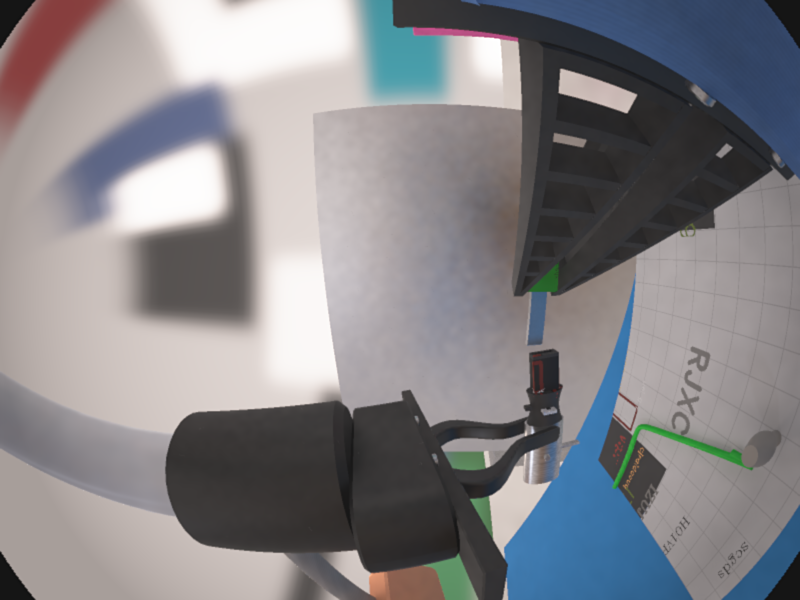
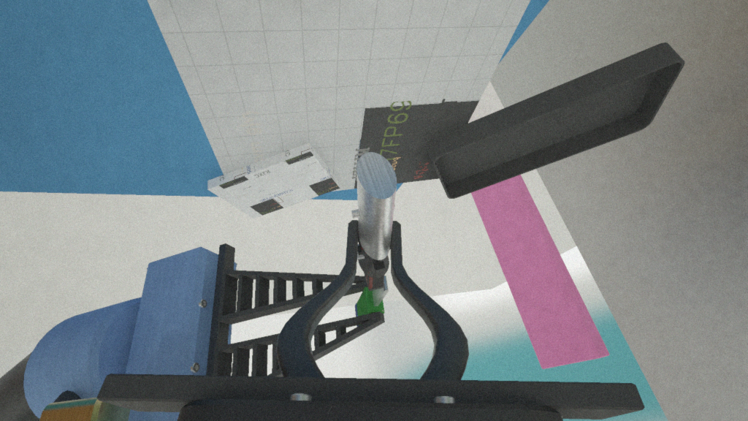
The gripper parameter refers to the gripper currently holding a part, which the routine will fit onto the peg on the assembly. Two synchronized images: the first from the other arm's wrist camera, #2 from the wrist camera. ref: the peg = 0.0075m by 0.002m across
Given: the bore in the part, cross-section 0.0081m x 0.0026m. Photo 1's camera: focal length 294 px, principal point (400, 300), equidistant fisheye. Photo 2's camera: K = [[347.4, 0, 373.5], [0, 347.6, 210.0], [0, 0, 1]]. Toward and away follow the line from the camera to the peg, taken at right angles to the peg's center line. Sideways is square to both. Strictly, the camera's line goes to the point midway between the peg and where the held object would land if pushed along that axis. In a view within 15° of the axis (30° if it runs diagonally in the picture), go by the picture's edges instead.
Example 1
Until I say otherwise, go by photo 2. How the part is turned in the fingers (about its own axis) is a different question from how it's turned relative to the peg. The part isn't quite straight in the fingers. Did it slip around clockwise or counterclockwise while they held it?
It slipped around counterclockwise, 16 degrees.
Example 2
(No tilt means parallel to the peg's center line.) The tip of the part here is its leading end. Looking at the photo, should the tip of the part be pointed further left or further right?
It should be pointed further left.
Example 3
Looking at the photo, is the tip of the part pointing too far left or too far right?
It's pointing too far right.
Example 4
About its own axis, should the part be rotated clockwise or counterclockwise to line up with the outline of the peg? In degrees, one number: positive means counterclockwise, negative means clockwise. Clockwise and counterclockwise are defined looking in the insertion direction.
-7
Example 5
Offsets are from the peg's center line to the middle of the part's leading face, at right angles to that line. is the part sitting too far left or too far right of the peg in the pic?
too far left
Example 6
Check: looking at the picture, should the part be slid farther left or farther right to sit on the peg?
Farther right
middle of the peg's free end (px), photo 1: (533, 344)
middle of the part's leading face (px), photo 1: (543, 352)
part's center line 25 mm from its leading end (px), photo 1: (544, 405)
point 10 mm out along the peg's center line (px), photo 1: (531, 365)
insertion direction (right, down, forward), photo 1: [-0.02, -0.98, -0.20]
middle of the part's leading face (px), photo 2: (372, 277)
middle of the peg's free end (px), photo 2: (385, 283)
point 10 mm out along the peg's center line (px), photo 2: (390, 274)
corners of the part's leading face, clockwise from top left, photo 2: (362, 267), (376, 264), (383, 288), (368, 291)
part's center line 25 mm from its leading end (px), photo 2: (373, 248)
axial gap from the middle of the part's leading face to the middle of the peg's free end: 0.0013 m
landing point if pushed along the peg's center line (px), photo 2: (372, 278)
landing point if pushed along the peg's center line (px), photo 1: (544, 349)
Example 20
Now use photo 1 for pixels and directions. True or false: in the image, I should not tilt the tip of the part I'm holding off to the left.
True
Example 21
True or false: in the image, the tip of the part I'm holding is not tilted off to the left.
False
